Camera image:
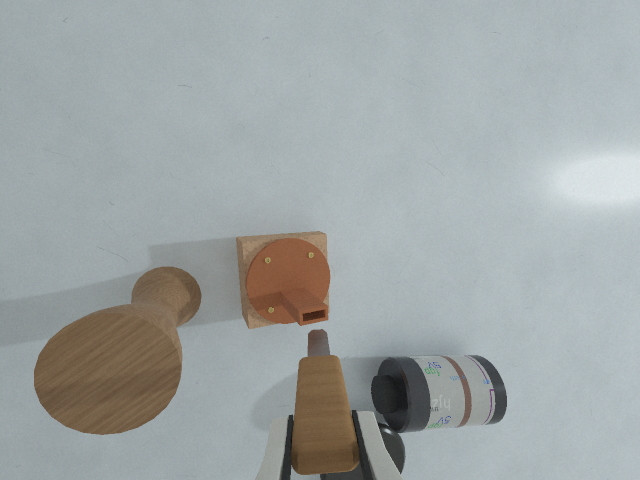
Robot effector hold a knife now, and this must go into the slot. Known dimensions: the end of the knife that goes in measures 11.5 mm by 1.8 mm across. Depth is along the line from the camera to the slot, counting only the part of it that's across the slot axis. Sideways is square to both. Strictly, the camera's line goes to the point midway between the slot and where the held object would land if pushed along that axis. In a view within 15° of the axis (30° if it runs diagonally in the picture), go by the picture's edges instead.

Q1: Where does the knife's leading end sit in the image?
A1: (317, 330)
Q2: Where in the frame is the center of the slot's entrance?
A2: (314, 315)
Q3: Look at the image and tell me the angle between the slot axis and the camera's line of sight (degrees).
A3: 30
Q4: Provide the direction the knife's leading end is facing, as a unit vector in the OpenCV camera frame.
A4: [-0.03, -0.05, 1.00]
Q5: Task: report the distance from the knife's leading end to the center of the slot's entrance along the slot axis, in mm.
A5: 1
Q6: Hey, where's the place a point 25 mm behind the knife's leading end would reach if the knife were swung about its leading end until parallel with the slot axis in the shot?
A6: (334, 347)
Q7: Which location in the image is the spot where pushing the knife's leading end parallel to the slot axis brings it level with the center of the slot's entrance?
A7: (316, 329)
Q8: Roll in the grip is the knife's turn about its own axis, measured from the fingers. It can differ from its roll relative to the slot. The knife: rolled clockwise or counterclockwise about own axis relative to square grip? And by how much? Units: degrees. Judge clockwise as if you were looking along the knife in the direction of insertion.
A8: 0 degrees
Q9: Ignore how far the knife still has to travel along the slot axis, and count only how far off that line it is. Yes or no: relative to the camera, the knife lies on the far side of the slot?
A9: Yes
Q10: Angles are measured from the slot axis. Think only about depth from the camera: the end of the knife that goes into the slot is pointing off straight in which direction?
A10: Away from the camera
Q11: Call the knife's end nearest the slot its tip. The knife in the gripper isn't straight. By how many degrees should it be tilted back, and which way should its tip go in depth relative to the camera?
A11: 18°, tip toward the camera
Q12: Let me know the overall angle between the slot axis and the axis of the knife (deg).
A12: 22
